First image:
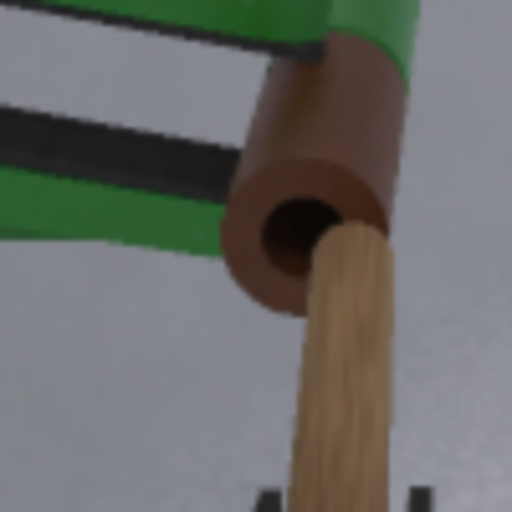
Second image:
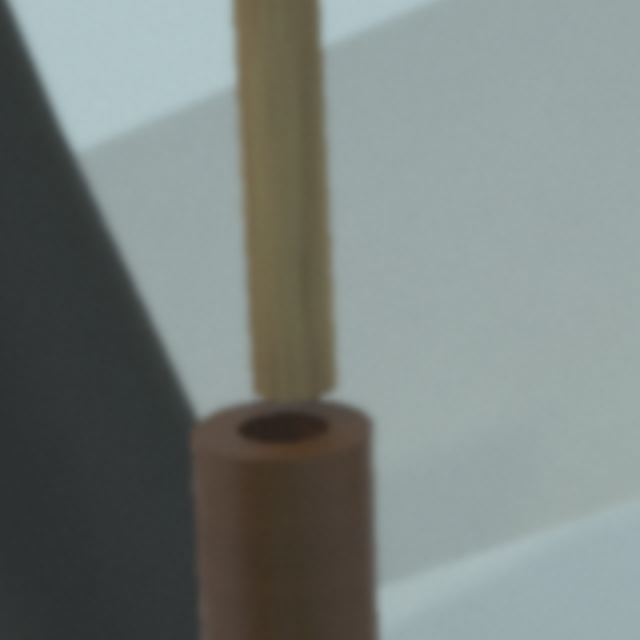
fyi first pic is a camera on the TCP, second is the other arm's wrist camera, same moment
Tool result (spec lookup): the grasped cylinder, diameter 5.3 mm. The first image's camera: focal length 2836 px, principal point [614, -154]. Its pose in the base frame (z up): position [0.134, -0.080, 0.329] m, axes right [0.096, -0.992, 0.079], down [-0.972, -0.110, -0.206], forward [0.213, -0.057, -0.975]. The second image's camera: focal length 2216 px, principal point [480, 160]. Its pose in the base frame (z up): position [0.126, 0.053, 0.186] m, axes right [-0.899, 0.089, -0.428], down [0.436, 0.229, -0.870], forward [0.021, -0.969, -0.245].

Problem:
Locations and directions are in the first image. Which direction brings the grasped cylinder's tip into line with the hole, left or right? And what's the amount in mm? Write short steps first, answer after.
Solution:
Tip at [353, 261], hole at [304, 237]
Gap along the axis ≈ 1.3 mm
Pushed straight in, it lands at [354, 254]
Its miss has a component of 52.2 px right
Scale that way ≈ 15.52 px/mm
Offset = 52.2 / 15.52 = 3.4 mm
Final answer: 3.4 mm left

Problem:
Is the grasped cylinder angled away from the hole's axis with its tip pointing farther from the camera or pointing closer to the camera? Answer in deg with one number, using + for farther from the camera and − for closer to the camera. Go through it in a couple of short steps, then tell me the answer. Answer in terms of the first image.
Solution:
If it were straight, the grasped cylinder would be seen about 21° from end-on
It's seen about 20° from end-on
Its back end leans 21 - 20 = 1° closer to the camera, so its tip points farther from the camera
Final answer: 1

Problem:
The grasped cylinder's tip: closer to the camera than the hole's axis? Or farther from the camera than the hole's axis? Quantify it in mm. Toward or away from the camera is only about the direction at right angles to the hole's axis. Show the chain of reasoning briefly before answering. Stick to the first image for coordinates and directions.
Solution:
The first image: tip at [353, 261], hole at [304, 237]
The second image: tip at [295, 388], hole at [283, 427]
Let g be the gap along the axis, d the offset away from the first image's camera, and s the offset to the right in the first image
s ≈ 3.4 mm
In the first image it looks 0.9 mm out along the axis: 0.36 g + 0.93 d - 0.02 s = 0.9
In the second image it looks 2.4 mm out along the axis: 0.94 g - 0.03 d + 0.34 s = 2.4
Solving: g = 1.3 mm, d = 0.5 mm
Final answer: 0.5 mm farther

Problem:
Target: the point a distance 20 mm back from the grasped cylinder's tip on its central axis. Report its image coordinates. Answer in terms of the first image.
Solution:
[345, 384]

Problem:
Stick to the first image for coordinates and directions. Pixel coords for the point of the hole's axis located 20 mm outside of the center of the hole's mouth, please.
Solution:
[278, 359]

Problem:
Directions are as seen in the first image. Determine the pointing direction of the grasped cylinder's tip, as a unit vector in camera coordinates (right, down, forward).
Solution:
[-0.07, -0.21, 0.98]

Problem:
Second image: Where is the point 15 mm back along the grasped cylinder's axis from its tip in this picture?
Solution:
[283, 149]

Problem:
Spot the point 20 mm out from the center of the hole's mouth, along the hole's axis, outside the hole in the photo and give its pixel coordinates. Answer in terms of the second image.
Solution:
[270, 103]

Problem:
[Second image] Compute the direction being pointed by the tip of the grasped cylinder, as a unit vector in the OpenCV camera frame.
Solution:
[0.03, 0.98, 0.20]

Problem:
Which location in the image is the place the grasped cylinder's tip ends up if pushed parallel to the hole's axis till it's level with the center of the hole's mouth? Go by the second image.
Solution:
[295, 408]

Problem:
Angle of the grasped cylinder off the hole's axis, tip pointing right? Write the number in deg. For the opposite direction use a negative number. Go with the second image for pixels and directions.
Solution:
1

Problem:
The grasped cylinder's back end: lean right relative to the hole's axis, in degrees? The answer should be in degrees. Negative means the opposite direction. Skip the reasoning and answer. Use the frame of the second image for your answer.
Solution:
-1
